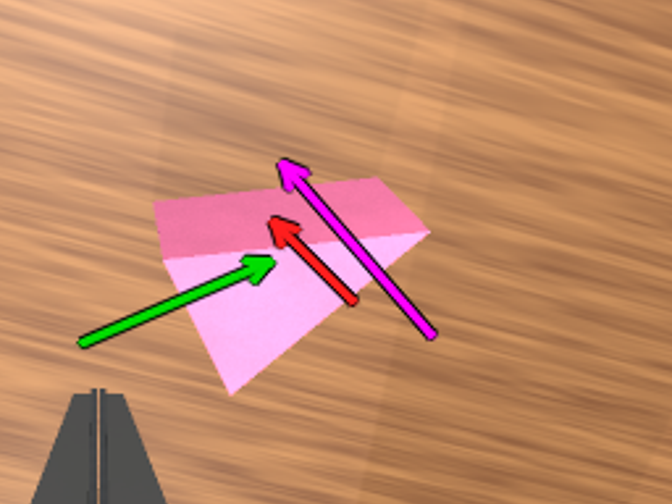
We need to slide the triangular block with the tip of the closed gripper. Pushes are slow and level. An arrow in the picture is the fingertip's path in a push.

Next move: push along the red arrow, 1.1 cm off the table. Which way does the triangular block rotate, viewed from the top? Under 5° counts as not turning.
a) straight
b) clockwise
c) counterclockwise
c
